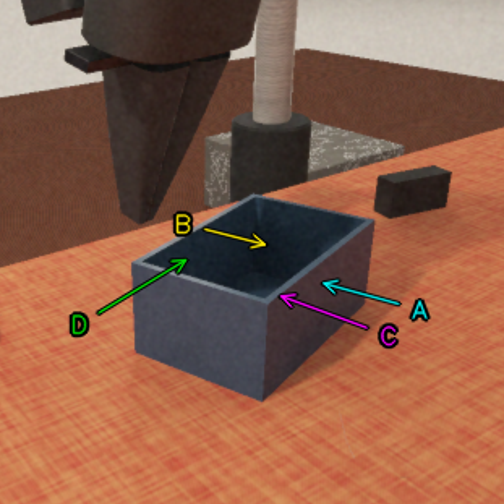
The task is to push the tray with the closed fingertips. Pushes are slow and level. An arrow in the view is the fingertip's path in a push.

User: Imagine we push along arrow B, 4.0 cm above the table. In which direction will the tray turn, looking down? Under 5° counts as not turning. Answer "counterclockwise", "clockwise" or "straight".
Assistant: clockwise
